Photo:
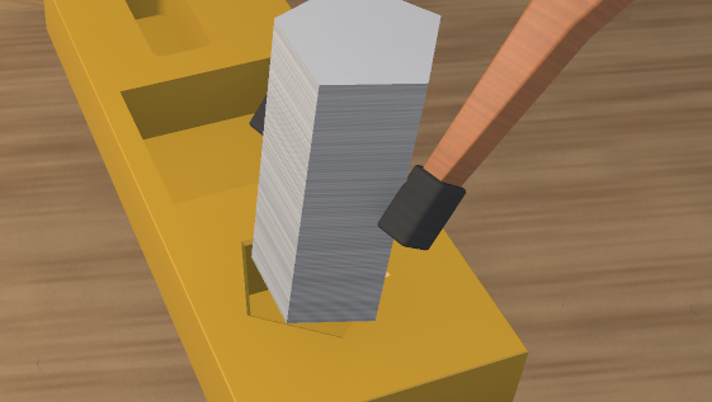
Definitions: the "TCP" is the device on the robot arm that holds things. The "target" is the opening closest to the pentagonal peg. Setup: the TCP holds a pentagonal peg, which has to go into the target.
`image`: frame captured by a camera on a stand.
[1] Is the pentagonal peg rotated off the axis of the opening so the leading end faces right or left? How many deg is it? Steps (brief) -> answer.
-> Leading end at x=323, y=273
50 mm back along its center line: x=345, y=138
If it were straight, that would be at x=340, y=133
The difference has a component of 5.3 px right
At about 4.36 px/mm, that's 5.3 / 4.36 = 1.2 mm
Its back end leans asin(1.2 / 50) = 1° that way, so its leading end points left
=> Left, 1°
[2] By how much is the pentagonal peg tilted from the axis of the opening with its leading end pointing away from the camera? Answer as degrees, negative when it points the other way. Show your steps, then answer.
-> Leading end at x=323, y=273
50 mm back along its center line: x=345, y=138
If it were straight, that would be at x=340, y=133
The difference has a component of 5.1 px toward the camera
At about 2.93 px/mm, that's 5.1 / 2.93 = 1.7 mm
Its back end leans asin(1.7 / 50) = 2° that way, so its leading end points away from the camera
=> +2
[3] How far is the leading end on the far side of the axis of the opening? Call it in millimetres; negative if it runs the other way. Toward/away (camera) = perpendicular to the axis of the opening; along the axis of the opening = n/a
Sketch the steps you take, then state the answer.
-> Leading end at x=323, y=273, opening at x=309, y=276
Gap along the axis ≈ 8.4 mm
Pushed straight in, it lands at x=320, y=293
Its miss has a component of 16.0 px toward the camera
Scale that way ≈ 2.89 px/mm
Offset = 16.0 / 2.89 = 5.5 mm
=> -5.5
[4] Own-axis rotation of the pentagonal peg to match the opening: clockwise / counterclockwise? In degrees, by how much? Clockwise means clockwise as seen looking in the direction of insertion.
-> Clockwise, 19°
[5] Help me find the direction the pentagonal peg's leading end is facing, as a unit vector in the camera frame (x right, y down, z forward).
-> [-0.02, 0.72, 0.70]
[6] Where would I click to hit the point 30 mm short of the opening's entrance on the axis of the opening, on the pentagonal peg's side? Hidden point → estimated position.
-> x=318, y=198
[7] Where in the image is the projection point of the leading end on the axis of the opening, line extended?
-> x=312, y=255
